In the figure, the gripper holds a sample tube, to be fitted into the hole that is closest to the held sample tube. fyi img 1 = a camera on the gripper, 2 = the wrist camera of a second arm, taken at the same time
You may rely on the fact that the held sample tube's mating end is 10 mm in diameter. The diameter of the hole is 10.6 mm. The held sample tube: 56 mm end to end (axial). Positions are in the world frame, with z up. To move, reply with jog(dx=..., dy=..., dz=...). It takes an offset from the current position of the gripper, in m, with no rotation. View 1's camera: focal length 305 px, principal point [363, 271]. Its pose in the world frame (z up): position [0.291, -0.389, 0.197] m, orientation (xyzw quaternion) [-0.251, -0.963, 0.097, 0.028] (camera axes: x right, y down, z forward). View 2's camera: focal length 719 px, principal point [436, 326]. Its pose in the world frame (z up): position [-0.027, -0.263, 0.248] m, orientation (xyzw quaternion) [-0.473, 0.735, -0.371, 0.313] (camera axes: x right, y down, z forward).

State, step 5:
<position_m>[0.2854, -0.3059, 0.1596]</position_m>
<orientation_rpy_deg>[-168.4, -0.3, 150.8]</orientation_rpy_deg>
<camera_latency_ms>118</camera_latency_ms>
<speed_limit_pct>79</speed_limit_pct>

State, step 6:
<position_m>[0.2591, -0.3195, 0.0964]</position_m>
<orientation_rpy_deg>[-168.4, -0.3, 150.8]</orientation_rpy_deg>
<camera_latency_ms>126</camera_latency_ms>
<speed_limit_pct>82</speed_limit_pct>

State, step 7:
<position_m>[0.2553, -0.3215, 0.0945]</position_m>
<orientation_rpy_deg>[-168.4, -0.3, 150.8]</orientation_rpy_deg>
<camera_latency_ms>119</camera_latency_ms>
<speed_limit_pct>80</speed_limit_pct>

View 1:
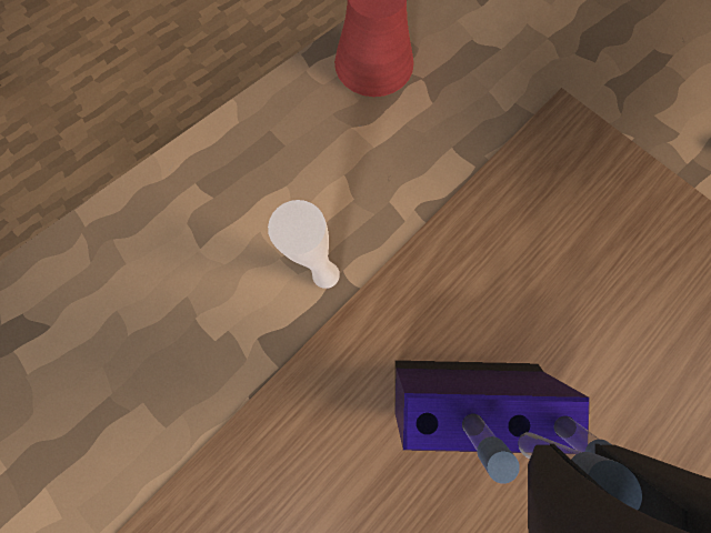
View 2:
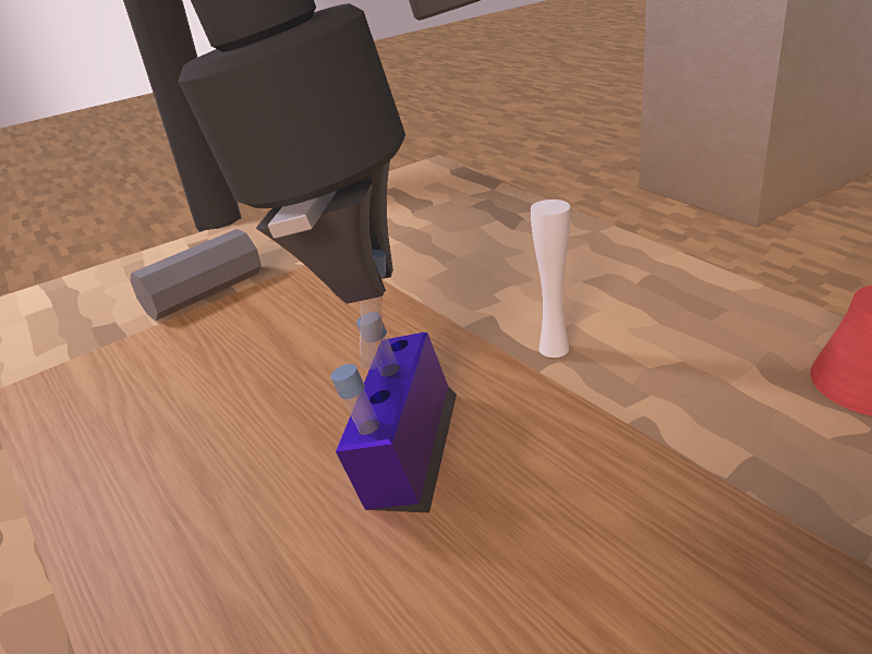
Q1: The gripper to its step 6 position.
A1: jog(dx=0.0038, dy=0.0020, dz=0.0019)
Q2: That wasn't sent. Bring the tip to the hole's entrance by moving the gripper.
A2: jog(dx=-0.0049, dy=-0.0008, dz=-0.0161)
